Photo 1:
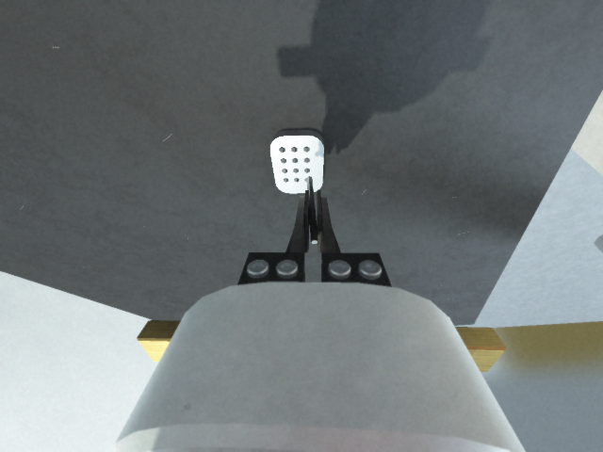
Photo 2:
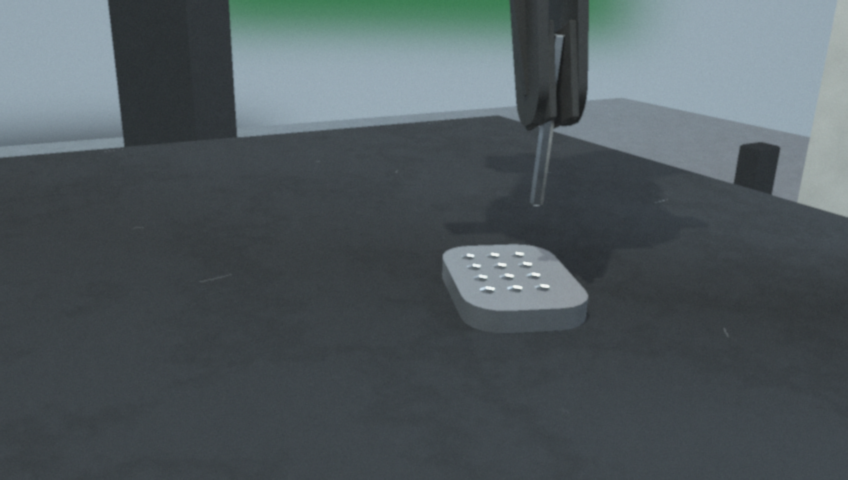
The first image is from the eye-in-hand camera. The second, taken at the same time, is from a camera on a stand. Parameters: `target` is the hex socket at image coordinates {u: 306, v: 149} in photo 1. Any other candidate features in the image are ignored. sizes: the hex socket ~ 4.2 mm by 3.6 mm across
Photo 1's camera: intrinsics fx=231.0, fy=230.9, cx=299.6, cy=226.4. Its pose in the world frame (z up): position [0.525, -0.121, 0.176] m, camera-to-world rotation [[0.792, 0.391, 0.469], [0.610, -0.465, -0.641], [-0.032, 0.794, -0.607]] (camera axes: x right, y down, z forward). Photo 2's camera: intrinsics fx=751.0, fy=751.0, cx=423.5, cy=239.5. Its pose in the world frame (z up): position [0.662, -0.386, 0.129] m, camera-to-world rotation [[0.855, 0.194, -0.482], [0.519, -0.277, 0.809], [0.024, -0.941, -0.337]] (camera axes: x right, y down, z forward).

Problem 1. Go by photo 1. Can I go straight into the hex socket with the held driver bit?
No. Tilt the held driver bit's tail end 3° left, pivoting on its leading end. Twist it 16° clockwise, as seen from its tail end. Shift the held driver bit 2.2 mm left and 7.5 mm towards the camera. Then guide it straight in.
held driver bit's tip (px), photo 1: (309, 178)
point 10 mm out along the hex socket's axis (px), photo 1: (306, 159)
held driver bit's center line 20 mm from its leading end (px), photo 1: (311, 202)
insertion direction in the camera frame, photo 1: [0.03, -0.79, 0.61]
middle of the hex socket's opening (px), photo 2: (518, 255)
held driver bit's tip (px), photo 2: (536, 204)
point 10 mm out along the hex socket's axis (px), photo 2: (520, 224)
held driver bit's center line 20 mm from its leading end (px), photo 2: (545, 135)
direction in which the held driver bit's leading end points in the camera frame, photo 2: [-0.08, 0.94, 0.32]
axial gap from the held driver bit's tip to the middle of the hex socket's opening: 18.4 mm
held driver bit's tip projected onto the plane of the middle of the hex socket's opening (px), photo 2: (531, 264)
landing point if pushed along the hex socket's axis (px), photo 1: (309, 159)

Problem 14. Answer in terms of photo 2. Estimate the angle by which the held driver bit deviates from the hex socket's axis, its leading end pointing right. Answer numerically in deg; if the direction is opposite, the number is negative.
-3
